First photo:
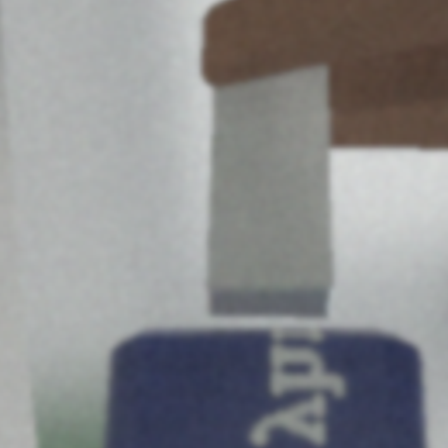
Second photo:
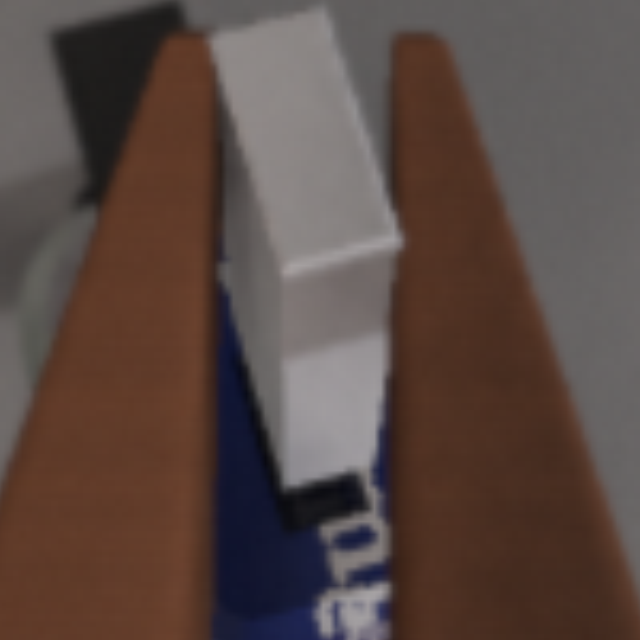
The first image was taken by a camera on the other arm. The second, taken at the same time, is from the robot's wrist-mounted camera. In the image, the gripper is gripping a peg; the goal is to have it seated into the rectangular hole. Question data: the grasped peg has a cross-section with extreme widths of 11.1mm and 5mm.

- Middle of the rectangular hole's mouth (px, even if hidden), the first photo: [278, 372]
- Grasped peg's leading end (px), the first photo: [270, 304]
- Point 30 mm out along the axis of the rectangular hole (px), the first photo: [277, 109]
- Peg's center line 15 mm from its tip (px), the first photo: [270, 172]
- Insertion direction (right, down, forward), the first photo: [-0.01, 0.91, -0.42]
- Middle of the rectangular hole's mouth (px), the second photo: [300, 432]
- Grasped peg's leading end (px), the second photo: [301, 384]
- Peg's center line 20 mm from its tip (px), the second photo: [301, 258]
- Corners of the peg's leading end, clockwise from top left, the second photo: [229, 304], [316, 280], [374, 465], [285, 490]
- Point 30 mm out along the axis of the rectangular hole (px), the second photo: [301, 253]
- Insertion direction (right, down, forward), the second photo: [0.01, 0.43, 0.91]
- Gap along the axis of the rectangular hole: 7 mm
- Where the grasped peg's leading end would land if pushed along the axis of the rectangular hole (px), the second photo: [300, 419]
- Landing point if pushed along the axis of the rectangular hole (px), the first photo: [269, 374]
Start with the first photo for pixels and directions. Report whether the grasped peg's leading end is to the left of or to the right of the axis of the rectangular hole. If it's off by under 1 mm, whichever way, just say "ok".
ok
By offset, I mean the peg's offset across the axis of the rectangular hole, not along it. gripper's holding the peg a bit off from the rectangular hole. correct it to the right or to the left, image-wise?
to the right
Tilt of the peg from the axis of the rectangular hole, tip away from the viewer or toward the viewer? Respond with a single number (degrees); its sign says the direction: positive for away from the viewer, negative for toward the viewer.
0
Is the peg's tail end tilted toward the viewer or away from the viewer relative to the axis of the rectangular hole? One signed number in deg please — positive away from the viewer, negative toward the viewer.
0
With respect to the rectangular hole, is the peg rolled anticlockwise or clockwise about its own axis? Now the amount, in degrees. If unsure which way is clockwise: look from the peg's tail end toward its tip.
0 deg
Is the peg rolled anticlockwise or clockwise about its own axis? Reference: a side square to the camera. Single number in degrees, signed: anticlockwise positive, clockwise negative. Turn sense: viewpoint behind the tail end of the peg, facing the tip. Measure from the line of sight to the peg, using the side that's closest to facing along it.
0
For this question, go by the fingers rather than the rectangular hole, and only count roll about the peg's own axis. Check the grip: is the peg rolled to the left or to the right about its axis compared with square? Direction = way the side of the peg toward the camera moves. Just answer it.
Right
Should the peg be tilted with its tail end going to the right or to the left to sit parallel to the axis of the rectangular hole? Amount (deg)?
0 deg
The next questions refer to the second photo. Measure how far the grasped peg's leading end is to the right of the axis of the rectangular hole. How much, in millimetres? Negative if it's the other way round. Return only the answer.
0
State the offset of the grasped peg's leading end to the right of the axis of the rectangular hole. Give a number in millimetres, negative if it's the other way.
0
